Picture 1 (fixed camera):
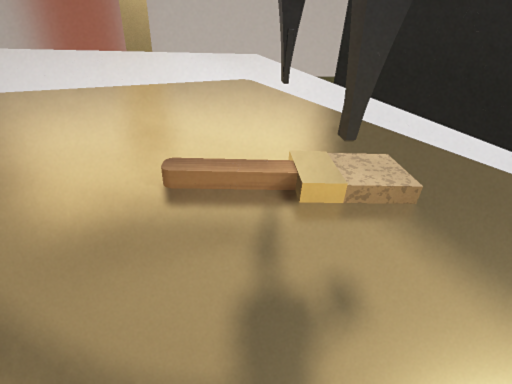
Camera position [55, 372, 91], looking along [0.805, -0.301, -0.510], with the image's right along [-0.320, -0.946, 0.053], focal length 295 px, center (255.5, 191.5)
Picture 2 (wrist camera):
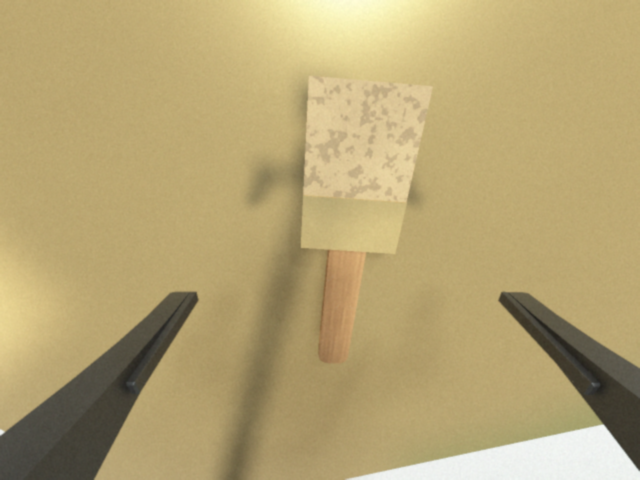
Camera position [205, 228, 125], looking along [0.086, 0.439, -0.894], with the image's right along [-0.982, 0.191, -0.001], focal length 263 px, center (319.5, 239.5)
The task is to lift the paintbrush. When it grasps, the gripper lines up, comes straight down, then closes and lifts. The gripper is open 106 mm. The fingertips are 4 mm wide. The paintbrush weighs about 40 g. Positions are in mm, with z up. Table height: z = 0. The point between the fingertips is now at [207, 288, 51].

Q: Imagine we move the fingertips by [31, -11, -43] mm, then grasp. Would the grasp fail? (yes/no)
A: yes

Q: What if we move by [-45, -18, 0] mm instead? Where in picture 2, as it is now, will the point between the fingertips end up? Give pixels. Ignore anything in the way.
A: [484, 225]

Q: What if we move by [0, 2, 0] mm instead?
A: [349, 299]

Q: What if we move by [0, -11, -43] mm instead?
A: [336, 220]

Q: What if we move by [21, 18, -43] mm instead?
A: [305, 276]

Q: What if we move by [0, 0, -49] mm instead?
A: [340, 235]

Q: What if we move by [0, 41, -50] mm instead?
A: [350, 296]

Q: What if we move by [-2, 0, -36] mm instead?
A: [344, 247]

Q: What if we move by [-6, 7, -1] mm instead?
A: [367, 307]
